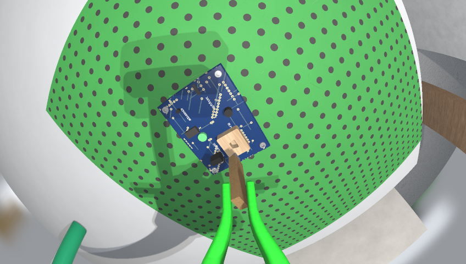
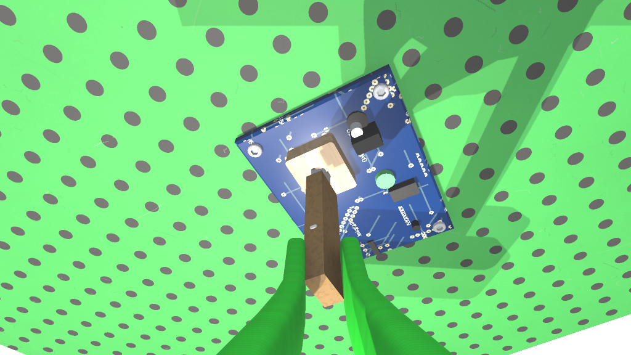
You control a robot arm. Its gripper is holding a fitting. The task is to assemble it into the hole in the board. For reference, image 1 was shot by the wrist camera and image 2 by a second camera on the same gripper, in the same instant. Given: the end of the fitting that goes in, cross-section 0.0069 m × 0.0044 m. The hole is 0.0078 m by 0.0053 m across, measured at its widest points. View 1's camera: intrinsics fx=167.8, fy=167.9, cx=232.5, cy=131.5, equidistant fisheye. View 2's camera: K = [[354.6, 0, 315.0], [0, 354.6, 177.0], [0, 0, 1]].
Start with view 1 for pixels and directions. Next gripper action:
Move the fitting 5.6 mm closer to the camera. Then slide it straight in.
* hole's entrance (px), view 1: [233, 144]
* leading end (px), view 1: [235, 156]
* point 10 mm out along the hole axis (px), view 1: [234, 151]
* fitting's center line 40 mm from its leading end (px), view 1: [239, 196]
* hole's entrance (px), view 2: [321, 174]
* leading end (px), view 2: [321, 175]
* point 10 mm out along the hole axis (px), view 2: [322, 191]
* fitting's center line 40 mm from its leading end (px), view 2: [323, 273]
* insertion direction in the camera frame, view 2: [0.00, -0.59, 0.81]
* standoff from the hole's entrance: 8.3 mm
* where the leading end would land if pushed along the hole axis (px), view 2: [321, 161]
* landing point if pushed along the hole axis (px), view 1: [234, 150]
